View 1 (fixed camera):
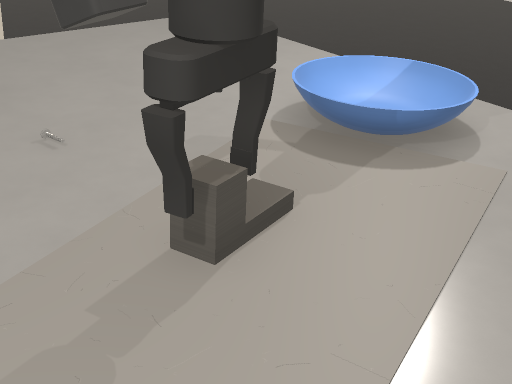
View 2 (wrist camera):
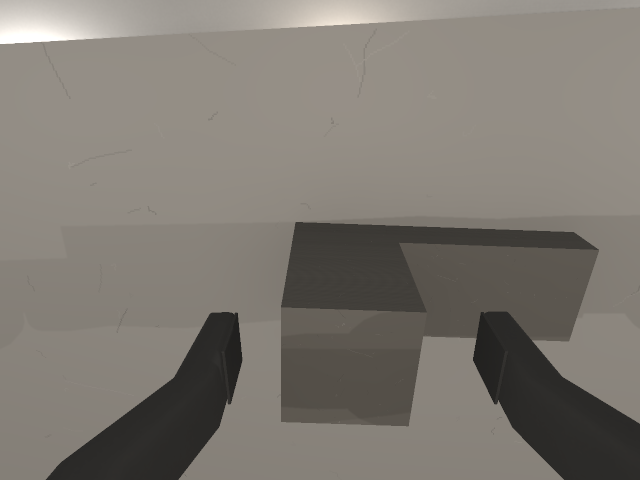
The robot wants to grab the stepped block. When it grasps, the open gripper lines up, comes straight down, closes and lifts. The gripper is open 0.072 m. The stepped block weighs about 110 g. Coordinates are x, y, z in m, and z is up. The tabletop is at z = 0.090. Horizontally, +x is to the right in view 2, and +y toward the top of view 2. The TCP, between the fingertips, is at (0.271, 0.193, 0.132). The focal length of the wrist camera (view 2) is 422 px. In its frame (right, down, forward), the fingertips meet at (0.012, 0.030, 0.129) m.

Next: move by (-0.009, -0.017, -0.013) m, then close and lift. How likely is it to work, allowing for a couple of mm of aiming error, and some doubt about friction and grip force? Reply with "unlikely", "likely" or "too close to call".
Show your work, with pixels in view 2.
Open fingertips: (223, 354) and (429, 354)
Their height above the table: 0.030 m
Way in: clear.
The fingers overlap it by 0.030 m from their tips.
Width at the pads: 0.036 m
Once gripped, the pads press on it head-on.
Weight: about 110 g
Center of mass: (394, 300), 0.024 m horizontally from the middle of where it's gripped
The pads can hold that.
Answer: likely

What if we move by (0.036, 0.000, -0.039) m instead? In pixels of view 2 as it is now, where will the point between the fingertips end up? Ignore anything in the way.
(442, 276)

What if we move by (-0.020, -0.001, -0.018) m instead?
(297, 307)

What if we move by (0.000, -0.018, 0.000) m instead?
(356, 383)

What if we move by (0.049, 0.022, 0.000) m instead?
(533, 274)

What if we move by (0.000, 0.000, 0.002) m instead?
(358, 339)
